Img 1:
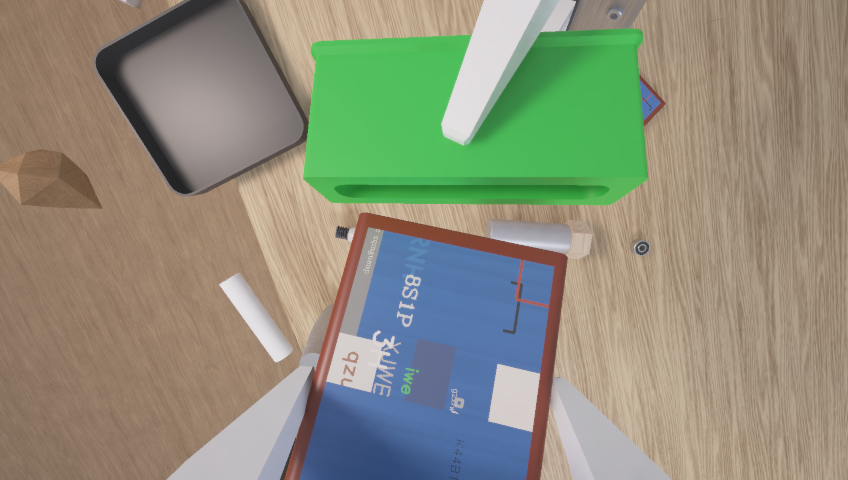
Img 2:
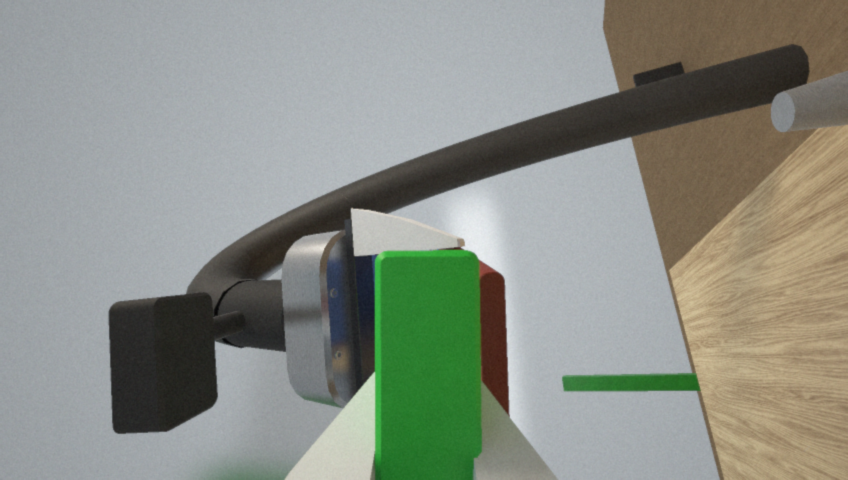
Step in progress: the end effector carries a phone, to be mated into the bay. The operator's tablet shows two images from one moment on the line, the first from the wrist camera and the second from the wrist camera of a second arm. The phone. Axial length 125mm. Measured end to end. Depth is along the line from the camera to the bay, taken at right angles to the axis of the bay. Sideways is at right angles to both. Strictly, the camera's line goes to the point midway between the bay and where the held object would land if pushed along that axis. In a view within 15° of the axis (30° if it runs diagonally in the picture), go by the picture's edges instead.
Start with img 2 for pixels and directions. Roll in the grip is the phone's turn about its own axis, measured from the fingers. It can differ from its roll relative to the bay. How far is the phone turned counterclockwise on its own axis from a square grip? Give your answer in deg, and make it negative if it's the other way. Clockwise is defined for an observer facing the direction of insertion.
0

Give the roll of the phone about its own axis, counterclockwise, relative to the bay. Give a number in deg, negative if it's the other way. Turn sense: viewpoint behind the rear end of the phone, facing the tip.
-4

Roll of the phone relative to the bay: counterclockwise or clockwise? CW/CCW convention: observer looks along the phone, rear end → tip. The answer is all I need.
Clockwise

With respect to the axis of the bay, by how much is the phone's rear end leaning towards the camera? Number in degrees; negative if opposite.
11

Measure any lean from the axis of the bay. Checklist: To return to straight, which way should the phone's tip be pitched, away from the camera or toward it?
The tip should be pitched 11° toward the camera.
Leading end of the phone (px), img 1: (461, 236)
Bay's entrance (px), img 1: (466, 192)
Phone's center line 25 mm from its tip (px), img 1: (446, 309)
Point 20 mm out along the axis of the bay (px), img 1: (465, 266)
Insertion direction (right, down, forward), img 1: [0.04, -0.98, 0.19]
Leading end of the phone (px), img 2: (495, 367)
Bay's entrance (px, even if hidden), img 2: (422, 378)
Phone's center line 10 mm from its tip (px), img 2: (486, 355)
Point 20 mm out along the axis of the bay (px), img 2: (420, 361)
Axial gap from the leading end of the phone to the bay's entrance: 7 mm
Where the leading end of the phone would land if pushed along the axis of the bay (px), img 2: (499, 373)
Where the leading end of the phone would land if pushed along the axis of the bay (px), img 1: (461, 217)
